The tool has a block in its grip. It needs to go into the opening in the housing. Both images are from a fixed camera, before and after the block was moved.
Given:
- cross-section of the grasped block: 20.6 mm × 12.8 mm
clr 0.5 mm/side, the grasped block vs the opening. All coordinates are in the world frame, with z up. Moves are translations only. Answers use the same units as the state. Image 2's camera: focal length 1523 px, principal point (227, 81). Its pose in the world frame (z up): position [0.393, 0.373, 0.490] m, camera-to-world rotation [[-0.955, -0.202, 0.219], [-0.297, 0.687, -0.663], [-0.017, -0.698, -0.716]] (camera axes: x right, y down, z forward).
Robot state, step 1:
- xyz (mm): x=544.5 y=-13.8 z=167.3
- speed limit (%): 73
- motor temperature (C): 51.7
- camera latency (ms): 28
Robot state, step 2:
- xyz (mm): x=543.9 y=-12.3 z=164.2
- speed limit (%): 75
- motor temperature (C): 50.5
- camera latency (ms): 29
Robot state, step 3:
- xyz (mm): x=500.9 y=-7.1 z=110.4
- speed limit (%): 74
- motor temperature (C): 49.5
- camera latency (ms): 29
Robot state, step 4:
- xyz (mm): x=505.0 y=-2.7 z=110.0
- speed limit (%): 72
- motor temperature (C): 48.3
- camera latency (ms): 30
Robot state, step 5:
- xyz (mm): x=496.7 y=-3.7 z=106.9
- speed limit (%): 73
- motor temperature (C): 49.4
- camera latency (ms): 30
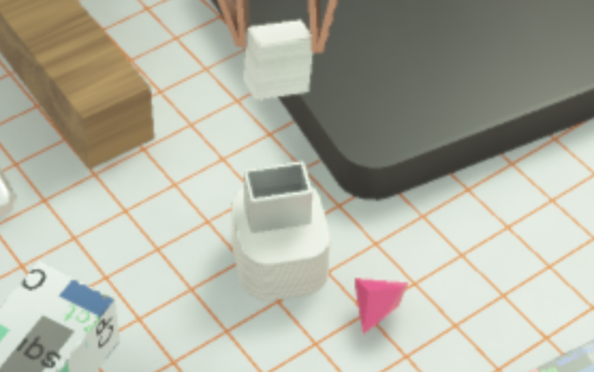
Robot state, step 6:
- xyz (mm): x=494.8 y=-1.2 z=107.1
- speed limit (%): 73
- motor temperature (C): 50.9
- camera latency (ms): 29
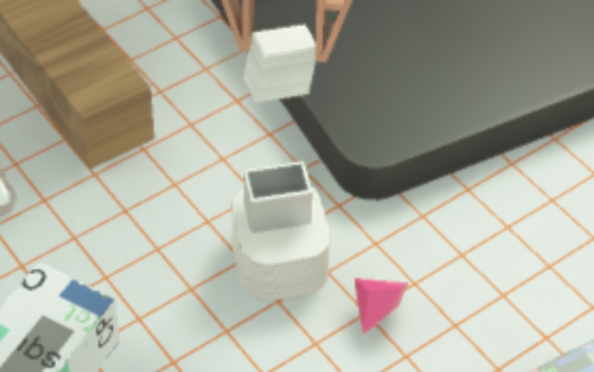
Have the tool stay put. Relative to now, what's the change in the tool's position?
x=0.0 y=0.0 z=0.0
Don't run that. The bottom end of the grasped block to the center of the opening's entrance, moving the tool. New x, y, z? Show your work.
Now at x=494.8 y=-1.2 z=107.1
Move by x=-2.6 y=5.0 z=-46.1
x: 494.8 - 2.6 = 492.2
y: -1.2 + 5.0 = 3.8
z: 107.1 - 46.1 = 61.0
So: x=492.2 y=3.8 z=61.0
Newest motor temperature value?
50.9 C
